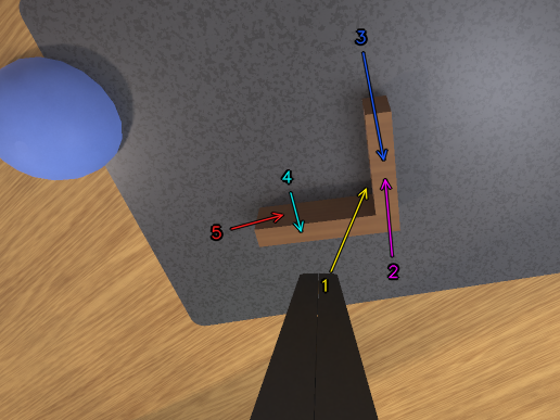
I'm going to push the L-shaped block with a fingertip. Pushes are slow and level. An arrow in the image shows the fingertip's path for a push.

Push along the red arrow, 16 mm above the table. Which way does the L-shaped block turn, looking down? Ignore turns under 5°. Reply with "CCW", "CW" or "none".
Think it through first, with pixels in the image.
The push goes from (231, 228) to (282, 215).
In the image, it goes mostly right.
The center of mass is at (349, 193).
The push's line passes through the center of mass.
Pushing right, through the center of mass, slides it with almost no turn.
Answer: none
